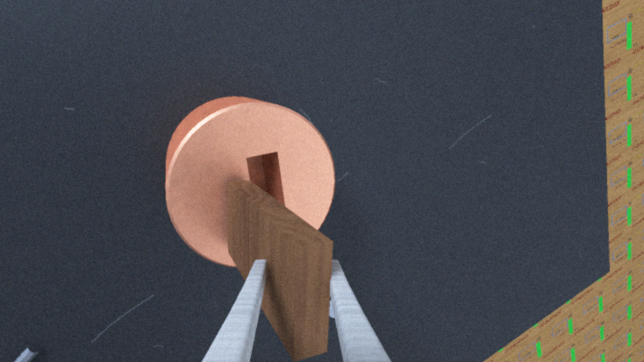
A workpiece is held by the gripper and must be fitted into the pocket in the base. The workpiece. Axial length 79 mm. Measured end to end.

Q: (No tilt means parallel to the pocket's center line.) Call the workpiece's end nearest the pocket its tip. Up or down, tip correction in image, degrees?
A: Up 2°
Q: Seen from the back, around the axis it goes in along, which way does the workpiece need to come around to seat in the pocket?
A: Counterclockwise
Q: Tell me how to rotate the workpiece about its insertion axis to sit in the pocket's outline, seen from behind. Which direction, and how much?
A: Counterclockwise, 10 degrees
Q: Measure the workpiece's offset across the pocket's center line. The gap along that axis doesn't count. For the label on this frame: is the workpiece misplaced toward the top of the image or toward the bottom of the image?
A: Bottom
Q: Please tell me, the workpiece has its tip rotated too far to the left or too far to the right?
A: Too far to the left.
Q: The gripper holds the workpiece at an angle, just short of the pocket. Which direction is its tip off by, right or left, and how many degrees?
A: Left, 5 degrees
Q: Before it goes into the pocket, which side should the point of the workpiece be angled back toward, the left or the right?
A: It should be angled back toward the right.
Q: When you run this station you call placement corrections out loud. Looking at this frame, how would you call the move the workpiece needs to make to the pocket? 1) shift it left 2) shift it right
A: 2
